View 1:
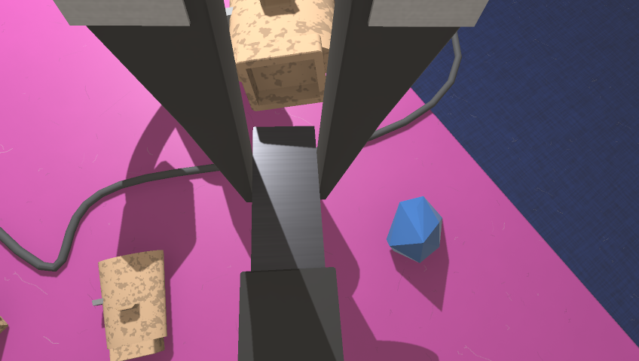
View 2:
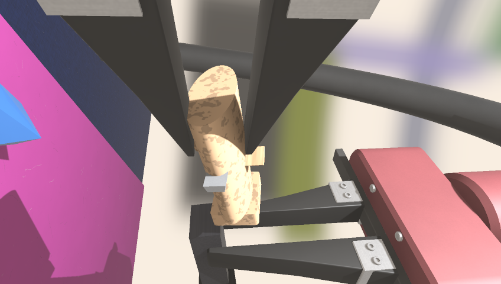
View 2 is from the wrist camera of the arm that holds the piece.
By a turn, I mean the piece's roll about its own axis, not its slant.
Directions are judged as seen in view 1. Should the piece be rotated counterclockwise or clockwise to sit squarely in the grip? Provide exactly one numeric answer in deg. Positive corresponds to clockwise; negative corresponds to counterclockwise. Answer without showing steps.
+9.7
